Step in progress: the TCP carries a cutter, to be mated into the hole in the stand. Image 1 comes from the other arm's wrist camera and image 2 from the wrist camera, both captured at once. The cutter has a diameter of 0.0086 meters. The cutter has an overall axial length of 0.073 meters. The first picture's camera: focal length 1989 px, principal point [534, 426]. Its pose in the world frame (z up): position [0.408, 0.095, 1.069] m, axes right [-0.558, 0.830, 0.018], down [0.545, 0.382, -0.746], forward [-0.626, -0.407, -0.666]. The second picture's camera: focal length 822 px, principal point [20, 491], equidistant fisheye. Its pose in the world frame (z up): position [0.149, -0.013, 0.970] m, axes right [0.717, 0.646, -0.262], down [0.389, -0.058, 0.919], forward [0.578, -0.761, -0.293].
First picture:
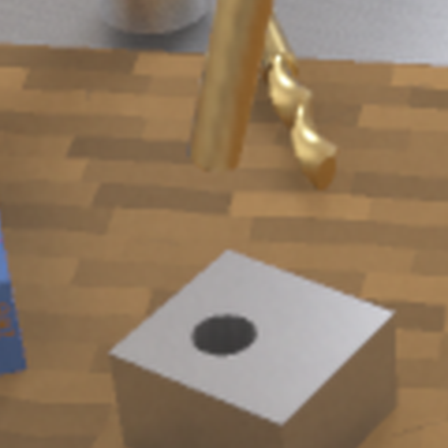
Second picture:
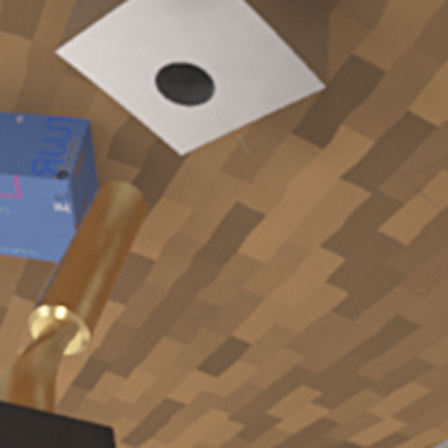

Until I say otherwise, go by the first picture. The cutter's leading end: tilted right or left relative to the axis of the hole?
Left

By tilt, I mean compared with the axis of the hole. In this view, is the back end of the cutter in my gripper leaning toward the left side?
No

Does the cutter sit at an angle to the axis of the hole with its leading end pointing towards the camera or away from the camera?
Towards

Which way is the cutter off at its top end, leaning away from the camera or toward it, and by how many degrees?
Away from the camera, 5°

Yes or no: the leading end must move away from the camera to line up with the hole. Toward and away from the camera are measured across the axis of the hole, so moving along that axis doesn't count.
No
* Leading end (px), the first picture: [212, 162]
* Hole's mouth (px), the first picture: [224, 335]
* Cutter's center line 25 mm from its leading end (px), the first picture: [241, 19]
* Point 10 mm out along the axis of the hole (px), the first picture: [218, 288]
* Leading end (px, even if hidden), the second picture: [122, 200]
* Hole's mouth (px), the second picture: [184, 84]
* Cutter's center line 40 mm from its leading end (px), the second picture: [38, 373]
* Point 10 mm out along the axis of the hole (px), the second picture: [176, 121]
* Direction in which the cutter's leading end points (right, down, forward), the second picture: [0.35, -0.77, 0.53]
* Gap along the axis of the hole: 31.2 mm
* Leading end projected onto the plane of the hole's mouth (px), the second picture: [156, 74]
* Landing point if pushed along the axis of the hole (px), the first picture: [228, 314]

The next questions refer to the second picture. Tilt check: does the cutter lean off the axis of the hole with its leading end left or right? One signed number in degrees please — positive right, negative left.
6

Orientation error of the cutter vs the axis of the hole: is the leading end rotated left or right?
Right
